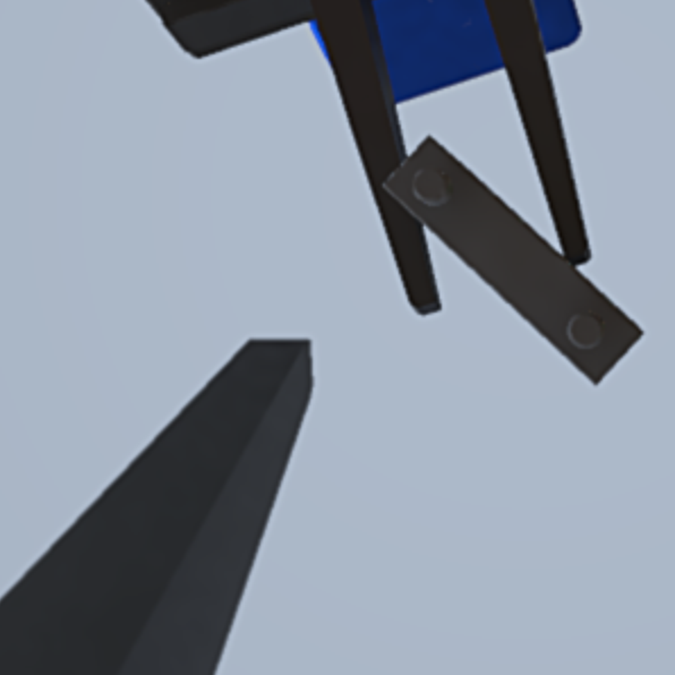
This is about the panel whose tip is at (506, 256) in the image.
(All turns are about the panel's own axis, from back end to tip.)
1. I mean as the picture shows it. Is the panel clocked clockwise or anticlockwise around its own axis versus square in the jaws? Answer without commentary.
Anticlockwise

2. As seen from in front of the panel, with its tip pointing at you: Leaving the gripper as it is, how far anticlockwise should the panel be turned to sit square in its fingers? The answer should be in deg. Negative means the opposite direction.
-29

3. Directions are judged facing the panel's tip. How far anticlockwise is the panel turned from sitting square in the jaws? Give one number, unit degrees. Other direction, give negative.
29

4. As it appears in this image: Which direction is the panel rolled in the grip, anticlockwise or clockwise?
Anticlockwise
